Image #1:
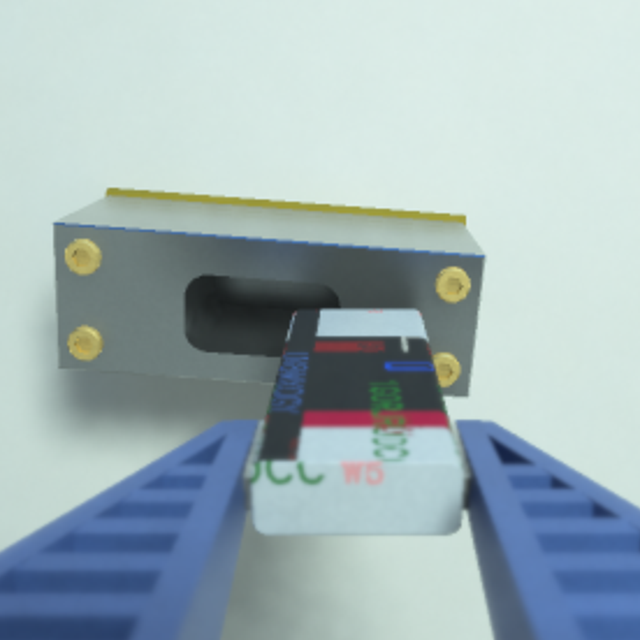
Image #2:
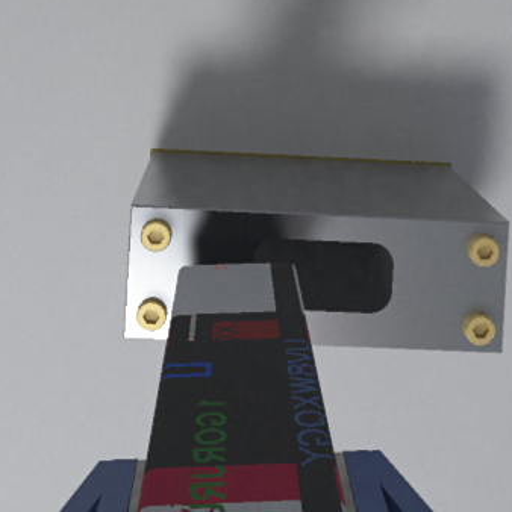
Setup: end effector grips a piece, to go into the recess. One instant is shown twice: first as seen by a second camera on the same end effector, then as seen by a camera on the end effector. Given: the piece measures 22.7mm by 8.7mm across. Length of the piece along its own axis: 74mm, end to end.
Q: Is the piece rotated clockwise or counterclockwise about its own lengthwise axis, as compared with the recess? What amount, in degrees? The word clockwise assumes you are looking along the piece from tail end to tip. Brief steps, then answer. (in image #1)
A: Across its tip, its midline runs from (292, 333) to (421, 333)
Matched to the recess, that would run from (292, 328) to (420, 338)
So it's rolled about 4° counterclockwise
Final answer: Counterclockwise, 4 degrees
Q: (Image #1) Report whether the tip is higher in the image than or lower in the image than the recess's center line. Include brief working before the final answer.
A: Tip at (357, 333), recess at (261, 318)
Gap along the axis ≈ 6.4 mm
Pushed straight in, it lands at (357, 324)
Its miss has a component of 6.8 px toward the bottom of the picture
Scale that way ≈ 5.39 px/mm
Offset = 6.8 / 5.39 = 1.3 mm
Final answer: Lower
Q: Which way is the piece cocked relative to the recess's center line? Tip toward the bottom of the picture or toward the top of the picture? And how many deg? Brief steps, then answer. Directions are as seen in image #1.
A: Tip at (357, 333)
50 mm back along its center line: (357, 426)
If it were straight, that would be at (357, 427)
The difference has a component of 0.9 px toward the top of the picture
At about 7.29 px/mm, that's 0.9 / 7.29 = 0.1 mm
Its tail end leans asin(0.1 / 50) = 0° that way
Final answer: 0 degrees
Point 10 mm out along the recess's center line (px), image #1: (256, 331)
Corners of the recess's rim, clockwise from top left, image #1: (184, 273), (342, 284), (336, 361), (183, 350)
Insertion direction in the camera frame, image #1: [0.00, -0.36, 0.93]
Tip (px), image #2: (237, 286)
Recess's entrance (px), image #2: (323, 276)
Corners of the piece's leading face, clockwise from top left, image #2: (177, 265), (295, 261), (296, 306), (178, 310)
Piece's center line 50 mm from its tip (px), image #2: (240, 461)
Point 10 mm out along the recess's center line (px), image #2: (329, 298)
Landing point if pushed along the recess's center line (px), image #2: (237, 272)
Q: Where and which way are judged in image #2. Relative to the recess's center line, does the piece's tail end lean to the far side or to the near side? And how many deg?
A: 0 degrees
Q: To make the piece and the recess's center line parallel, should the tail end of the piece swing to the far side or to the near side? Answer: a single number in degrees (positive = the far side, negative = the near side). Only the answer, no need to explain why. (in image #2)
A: 0
